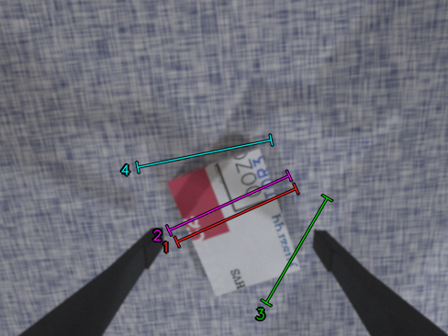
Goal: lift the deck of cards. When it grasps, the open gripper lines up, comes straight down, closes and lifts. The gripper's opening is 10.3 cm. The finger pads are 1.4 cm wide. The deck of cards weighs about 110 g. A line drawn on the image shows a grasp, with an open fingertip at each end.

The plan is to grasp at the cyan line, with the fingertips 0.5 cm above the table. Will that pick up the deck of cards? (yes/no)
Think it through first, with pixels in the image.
Open fingertips: (137, 167) and (271, 140)
Way in: clear.
The fingers overlap it by 1.5 cm from their tips.
They meet a corner or a slope.
That's too steep for friction to hold.
Answer: no
